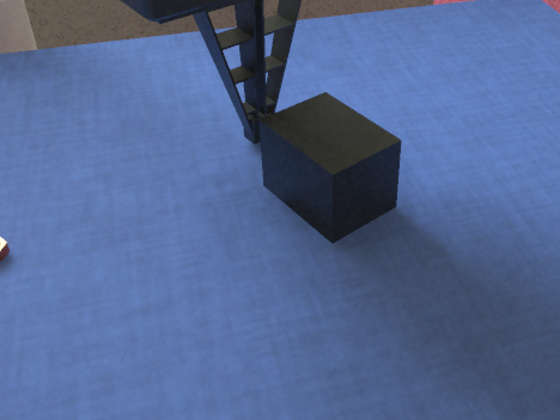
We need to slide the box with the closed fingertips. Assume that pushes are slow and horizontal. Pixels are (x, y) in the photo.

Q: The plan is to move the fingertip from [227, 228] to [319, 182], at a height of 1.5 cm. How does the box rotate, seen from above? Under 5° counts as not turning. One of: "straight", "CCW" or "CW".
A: straight
